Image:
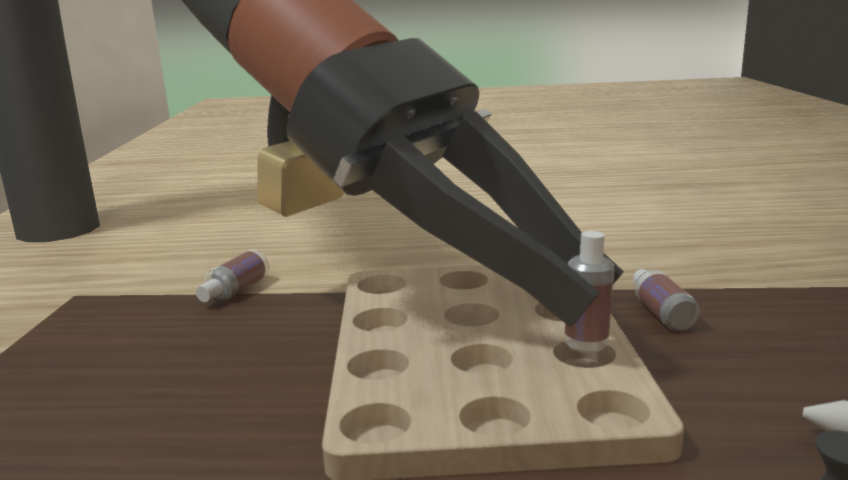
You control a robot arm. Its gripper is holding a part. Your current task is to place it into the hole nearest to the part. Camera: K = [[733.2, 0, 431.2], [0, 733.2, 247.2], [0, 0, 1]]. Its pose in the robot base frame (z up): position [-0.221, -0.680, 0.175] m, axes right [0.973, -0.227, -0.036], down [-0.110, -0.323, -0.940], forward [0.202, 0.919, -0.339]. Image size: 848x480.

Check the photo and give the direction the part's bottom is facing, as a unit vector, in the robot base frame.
[-0.04, -0.02, -1.00]
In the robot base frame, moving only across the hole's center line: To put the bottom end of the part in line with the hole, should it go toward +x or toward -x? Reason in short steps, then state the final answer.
Move to the right ≈ -0.6 mm, along [0.90, -0.43, 0.00]
Move away from the viewer ≈ -1.2 mm, along [0.43, 0.90, 0.00]
x: -0.6 × 0.9 + -1.2 × 0.43 = -1.1 mm
Answer: -x
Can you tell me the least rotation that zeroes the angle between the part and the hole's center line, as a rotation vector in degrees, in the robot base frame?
[1, -2, 0]
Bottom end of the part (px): [585, 345]
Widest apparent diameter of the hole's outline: 63 px
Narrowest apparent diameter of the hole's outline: 29 px
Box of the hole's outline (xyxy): [553, 338, 615, 367]
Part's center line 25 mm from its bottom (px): [589, 294]
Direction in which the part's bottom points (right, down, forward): [0.01, 0.95, 0.31]
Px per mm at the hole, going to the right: 2.2
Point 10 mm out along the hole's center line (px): [585, 333]
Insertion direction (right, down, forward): [0.04, 0.94, 0.34]
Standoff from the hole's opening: 3.4 mm
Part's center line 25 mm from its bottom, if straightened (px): [587, 295]
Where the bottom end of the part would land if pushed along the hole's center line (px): [585, 351]
